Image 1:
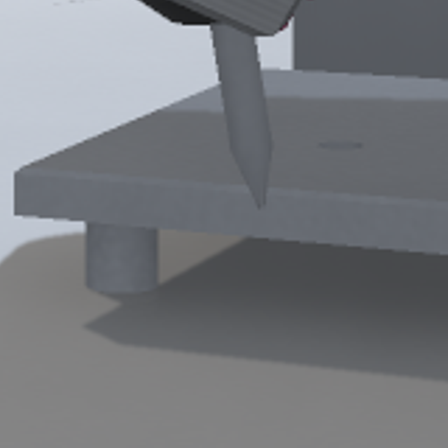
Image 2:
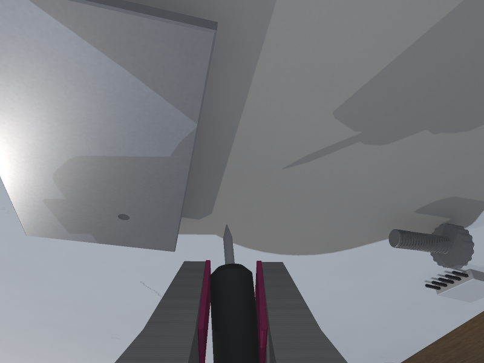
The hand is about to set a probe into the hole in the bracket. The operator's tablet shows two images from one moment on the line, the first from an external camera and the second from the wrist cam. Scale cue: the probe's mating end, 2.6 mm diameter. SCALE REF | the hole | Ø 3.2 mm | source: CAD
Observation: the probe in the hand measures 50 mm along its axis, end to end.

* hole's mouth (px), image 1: [340, 145]
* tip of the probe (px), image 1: [261, 207]
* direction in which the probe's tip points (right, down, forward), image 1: [0.20, 0.96, 0.19]
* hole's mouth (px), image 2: [123, 217]
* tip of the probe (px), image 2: [226, 224]
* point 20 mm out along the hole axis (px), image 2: [106, 284]
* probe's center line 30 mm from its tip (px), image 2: [236, 339]
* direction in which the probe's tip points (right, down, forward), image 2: [-0.10, -0.85, 0.52]
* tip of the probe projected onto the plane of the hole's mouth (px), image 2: [226, 220]
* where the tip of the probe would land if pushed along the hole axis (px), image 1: [261, 232]
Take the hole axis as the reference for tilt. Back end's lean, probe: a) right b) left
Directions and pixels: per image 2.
a
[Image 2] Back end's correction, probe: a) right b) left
b
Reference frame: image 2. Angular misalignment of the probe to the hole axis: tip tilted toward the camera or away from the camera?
toward
